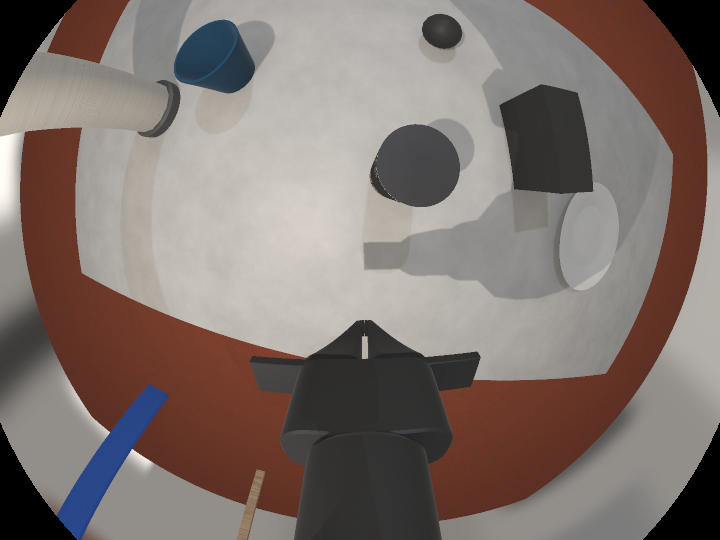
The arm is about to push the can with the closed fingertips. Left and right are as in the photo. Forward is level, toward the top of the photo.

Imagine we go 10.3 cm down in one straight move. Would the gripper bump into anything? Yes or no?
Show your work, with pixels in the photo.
Path of the gripper's tip: (364, 322) to (363, 273)
Height above the table: 13.3 cm to 3.0 cm
Nothing is in the way.
Answer: No
